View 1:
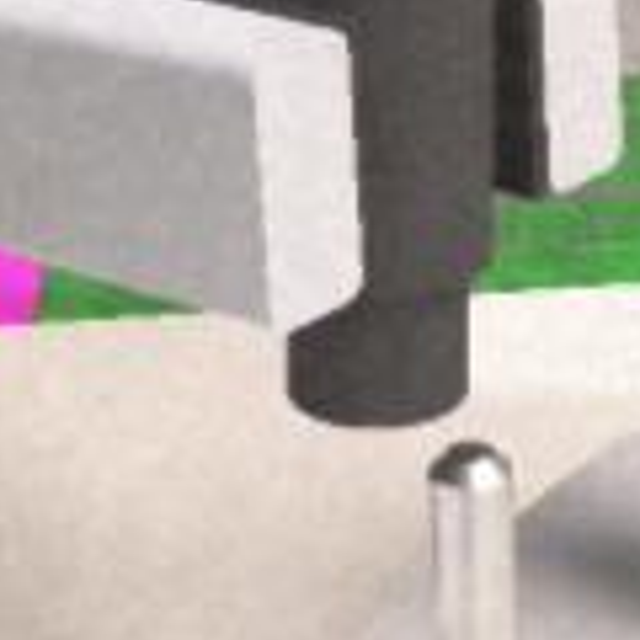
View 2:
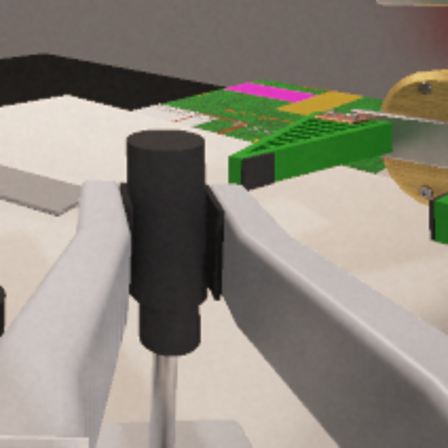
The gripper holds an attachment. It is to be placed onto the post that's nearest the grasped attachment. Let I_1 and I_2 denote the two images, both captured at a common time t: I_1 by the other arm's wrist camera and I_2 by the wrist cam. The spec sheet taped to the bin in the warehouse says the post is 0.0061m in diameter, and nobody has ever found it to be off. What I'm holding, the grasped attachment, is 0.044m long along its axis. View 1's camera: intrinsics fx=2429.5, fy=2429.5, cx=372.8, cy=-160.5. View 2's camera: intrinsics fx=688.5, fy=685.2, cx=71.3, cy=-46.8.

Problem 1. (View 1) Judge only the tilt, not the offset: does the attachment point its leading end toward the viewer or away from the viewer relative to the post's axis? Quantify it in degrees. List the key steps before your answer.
If it were straight, the attachment would be seen about 64° from end-on
It's seen about 66° from end-on
Its upper end leans 66 - 64 = 2° away from the viewer, so its leading end points toward the viewer
=> toward, 2 degrees
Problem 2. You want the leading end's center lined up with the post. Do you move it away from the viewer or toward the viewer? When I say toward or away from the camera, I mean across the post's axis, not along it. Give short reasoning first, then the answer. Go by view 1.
View 1: leading end at (378, 392), post at (469, 452)
View 2: leading end at (169, 339), post at (166, 323)
Let g be the gap along the axis, d the offset away from view 1's camera, and s the offset to the right in view 1
s ≈ -6.3 mm
In view 1 it looks 4.5 mm out along the axis: 0.89 g + 0.46 d + 0.01 s = 4.5
In view 2 it looks -3.0 mm out along the axis: 0.88 g - 0.38 d + 0.29 s = -3.0
Solving: g = 1.6 mm, d = 6.8 mm
=> toward
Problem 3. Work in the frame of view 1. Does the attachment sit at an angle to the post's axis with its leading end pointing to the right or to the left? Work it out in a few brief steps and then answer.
Leading end at (378, 392)
20 mm back along its center line: (373, 132)
If it were straight, that would be at (362, 136)
The difference has a component of 12.0 px to the right
At about 13.91 px/mm, that's 12.0 / 13.91 = 0.9 mm
Its upper end leans asin(0.9 / 20) = 3° that way, so its leading end points to the left
=> left
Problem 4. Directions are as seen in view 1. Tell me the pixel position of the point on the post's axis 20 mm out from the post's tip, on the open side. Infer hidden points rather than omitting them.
(454, 188)
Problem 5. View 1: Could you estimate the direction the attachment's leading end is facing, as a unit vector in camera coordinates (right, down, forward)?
[0.02, 0.98, 0.19]
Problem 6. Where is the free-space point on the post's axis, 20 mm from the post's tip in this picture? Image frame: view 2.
(169, 238)
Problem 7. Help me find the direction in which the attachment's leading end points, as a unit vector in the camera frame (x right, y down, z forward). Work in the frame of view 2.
[0.02, 1.00, 0.01]
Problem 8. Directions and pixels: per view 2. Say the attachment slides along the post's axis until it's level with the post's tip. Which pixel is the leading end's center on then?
(169, 346)
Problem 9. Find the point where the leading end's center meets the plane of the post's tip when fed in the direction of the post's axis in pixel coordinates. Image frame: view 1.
(379, 412)
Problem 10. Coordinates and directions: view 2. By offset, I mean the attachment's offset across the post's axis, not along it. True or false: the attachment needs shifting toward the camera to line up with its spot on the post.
False
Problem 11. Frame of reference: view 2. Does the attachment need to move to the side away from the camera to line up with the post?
Yes
